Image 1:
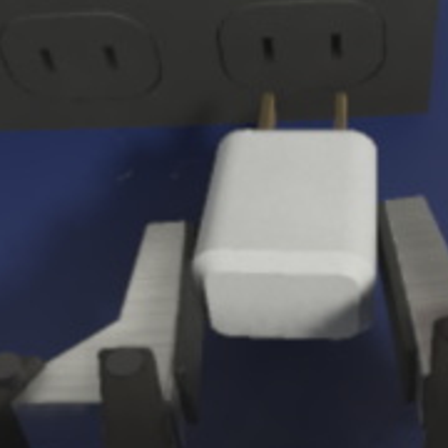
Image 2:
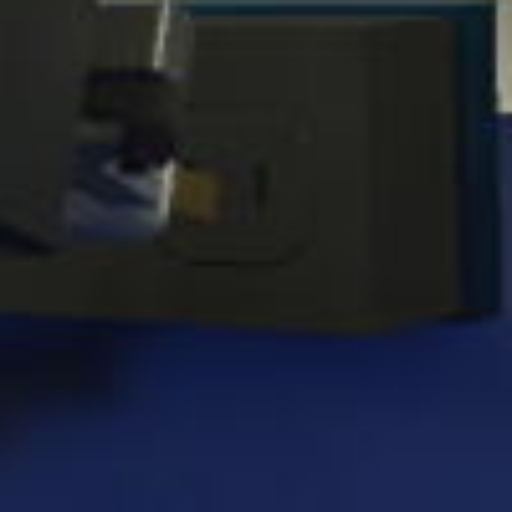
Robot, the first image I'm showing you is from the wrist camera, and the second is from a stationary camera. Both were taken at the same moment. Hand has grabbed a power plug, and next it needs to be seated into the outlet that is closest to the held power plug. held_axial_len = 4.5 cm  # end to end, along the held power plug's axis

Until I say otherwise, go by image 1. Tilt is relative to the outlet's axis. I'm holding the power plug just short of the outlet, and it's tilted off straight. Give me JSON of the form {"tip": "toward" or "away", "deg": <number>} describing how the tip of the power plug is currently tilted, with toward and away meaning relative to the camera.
{"tip": "away", "deg": 14}
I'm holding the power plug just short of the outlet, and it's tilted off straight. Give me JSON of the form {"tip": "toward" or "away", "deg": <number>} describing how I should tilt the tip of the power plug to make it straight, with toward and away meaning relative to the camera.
{"tip": "toward", "deg": 14}
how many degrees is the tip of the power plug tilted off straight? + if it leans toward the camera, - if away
-14°
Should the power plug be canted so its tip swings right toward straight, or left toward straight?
Left
